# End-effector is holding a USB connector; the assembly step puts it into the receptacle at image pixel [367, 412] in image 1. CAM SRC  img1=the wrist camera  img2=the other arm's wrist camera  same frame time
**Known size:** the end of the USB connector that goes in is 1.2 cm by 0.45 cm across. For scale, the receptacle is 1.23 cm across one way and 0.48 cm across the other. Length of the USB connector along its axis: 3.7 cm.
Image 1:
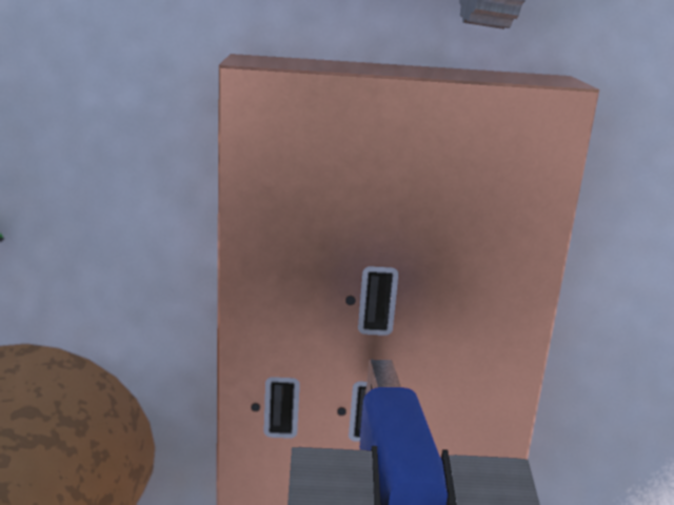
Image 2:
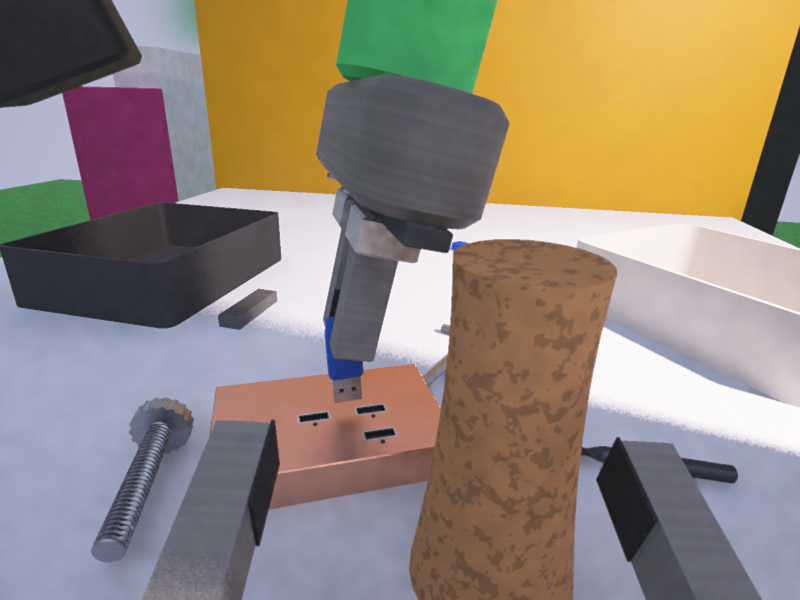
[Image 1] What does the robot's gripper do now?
Swing the USB connector's rear end 5° left, pivoting on its leading end. Move the USB connector 2.5 mm left and 9.7 mm away from the camera. Then push it straight in.

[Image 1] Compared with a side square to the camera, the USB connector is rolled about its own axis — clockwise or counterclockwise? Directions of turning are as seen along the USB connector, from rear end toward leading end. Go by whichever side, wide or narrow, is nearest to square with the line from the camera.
Clockwise
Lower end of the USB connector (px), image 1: (377, 387)
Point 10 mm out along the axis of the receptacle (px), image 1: (370, 442)
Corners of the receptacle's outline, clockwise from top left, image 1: (357, 385), (382, 386), (376, 438), (353, 437)
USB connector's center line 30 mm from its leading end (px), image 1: (406, 488)
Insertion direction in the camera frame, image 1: [-0.01, -0.37, 0.93]
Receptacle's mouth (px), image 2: (370, 409)
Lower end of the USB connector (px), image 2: (347, 398)
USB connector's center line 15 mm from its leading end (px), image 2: (345, 367)
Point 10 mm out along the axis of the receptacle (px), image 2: (370, 390)
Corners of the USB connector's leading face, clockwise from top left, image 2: (333, 398), (360, 394), (362, 399), (334, 403)
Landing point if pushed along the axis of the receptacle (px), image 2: (348, 411)
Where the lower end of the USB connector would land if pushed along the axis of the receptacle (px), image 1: (375, 369)

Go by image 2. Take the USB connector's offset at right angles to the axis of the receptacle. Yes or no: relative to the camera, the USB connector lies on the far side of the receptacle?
No

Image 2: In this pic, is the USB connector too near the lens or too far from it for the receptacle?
Too near

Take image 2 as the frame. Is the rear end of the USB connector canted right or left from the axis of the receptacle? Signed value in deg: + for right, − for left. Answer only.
-3
